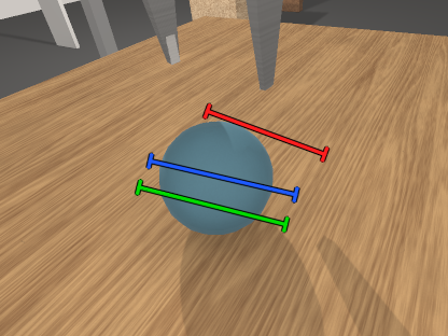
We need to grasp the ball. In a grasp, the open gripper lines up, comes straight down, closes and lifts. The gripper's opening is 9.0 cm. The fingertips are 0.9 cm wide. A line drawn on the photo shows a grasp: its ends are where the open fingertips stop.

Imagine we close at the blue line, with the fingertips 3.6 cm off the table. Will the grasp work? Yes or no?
Yes
